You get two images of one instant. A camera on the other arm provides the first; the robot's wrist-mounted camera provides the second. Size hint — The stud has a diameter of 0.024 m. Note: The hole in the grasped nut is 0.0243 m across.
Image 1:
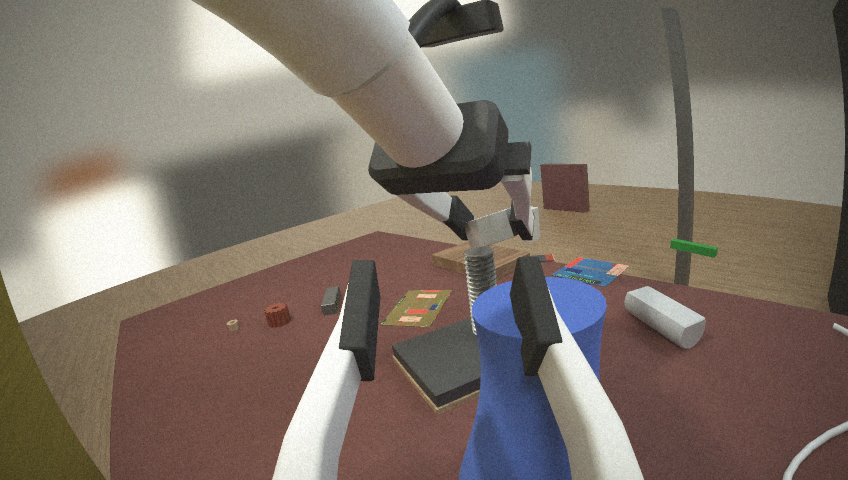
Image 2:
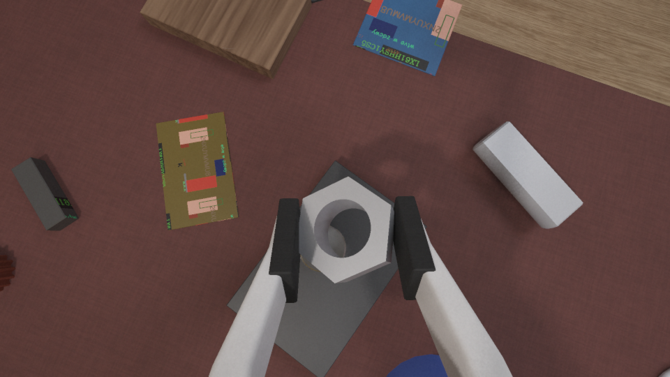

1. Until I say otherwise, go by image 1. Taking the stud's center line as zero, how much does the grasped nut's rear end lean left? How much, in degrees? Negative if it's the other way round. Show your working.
Leading end at [498, 239]
20 mm back along its center line: [490, 215]
If it were straight, that would be at [495, 214]
The difference has a component of 5.7 px left
At about 1.31 px/mm, that's 5.7 / 1.31 = 4.4 mm
Its rear end leans asin(4.4 / 20) = 13° that way, so its leading end points right
=> 13

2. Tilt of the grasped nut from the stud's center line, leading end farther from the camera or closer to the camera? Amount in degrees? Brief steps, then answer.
If it were straight, the grasped nut would be seen about 73° from end-on
It's seen about 85° from end-on
Its rear end leans 85 - 73 = 12° farther from the camera, so its leading end points closer to the camera
=> closer, 12°

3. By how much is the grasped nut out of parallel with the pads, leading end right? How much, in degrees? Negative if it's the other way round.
16
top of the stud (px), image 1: [478, 250]
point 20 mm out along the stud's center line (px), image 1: [475, 225]
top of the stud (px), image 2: [322, 248]
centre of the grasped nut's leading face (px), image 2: [352, 233]
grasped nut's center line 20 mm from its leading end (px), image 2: [342, 228]
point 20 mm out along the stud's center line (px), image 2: [321, 250]
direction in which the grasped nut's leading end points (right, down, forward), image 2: [0.27, 0.25, 0.93]
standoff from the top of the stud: 6.5 mm
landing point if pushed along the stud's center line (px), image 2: [351, 233]
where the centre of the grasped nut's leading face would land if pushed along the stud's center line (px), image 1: [499, 248]

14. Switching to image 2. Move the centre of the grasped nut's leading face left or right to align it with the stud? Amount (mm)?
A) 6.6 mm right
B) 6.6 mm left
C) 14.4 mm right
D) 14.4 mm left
D

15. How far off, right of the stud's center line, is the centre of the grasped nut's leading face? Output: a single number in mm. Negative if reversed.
14.4

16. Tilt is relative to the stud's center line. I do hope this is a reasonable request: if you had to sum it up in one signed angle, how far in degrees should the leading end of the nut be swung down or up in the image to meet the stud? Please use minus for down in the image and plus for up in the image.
+7°

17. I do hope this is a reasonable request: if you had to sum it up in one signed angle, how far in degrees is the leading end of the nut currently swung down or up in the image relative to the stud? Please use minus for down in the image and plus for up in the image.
-7°
